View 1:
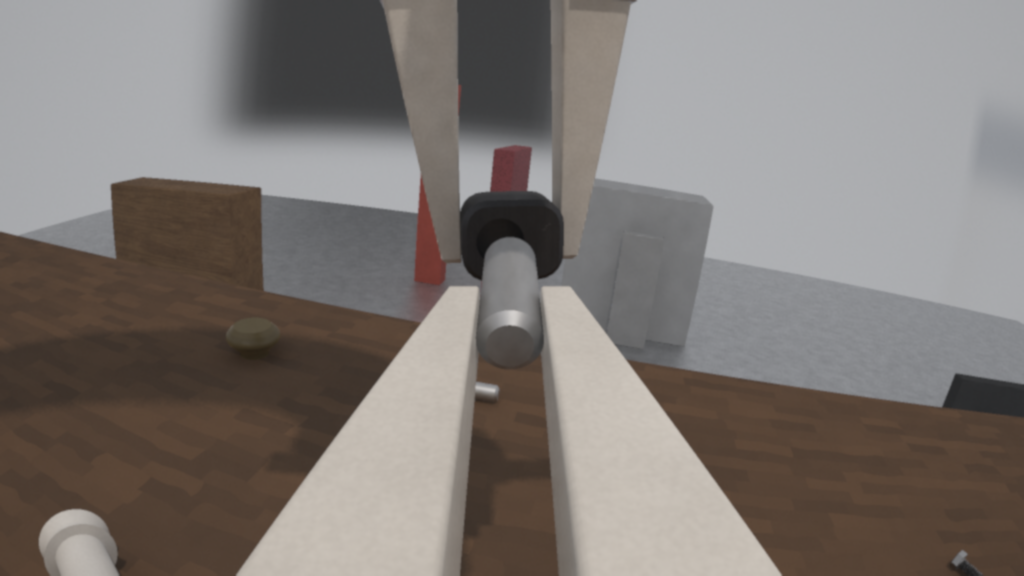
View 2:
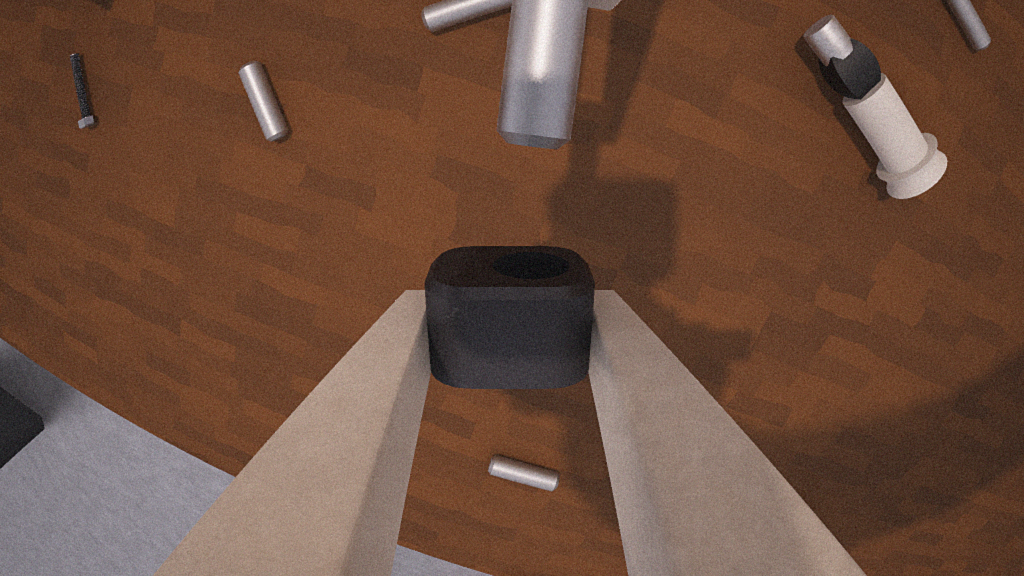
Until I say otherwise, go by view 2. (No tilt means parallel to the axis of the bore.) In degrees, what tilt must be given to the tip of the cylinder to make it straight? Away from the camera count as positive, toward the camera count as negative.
+6°
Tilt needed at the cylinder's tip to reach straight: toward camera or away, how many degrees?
Away, 6°
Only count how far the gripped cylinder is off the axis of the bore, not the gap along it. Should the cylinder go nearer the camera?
No
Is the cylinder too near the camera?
Yes
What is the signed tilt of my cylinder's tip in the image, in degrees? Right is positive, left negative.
-7°
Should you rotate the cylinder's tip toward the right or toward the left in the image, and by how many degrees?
Toward the right, 7°
